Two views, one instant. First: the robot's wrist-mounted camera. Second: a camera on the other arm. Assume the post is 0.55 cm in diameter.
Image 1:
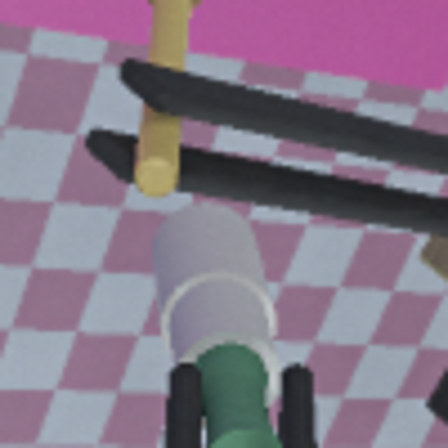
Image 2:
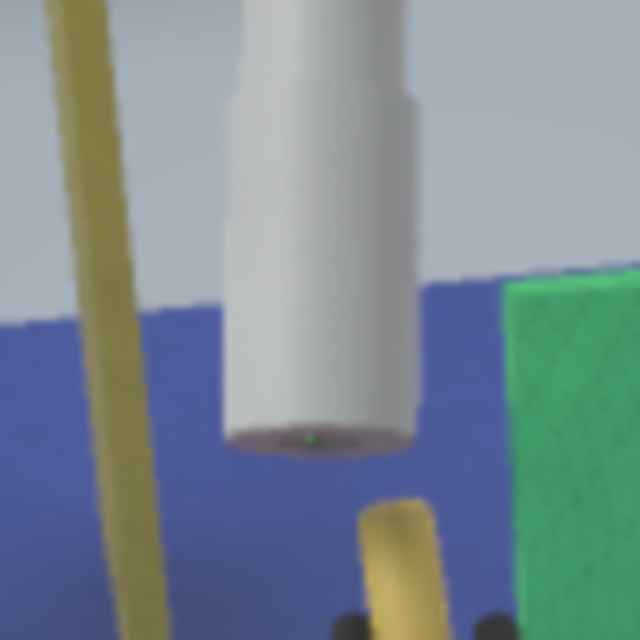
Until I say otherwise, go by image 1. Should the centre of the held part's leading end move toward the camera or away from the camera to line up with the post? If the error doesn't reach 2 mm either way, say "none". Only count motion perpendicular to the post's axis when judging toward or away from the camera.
toward
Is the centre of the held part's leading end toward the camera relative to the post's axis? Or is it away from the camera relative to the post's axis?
away
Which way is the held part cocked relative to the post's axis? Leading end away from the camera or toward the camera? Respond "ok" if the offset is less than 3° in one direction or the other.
away
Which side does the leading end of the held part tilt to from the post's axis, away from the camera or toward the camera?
away
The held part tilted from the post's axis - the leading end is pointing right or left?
left
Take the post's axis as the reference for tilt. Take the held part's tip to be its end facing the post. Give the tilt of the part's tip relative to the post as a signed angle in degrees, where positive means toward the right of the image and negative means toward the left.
-5°
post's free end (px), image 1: (155, 181)
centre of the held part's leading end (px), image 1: (204, 251)
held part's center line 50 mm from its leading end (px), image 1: (237, 427)
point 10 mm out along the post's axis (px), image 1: (151, 218)
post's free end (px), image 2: (393, 505)
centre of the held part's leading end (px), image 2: (320, 443)
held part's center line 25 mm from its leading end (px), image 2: (323, 86)
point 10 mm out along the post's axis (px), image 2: (372, 370)
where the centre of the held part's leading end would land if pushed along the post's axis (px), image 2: (327, 494)
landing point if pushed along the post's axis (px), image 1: (204, 238)
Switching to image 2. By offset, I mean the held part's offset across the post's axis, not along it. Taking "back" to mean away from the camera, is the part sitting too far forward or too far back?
too far forward
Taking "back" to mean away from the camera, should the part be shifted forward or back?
back
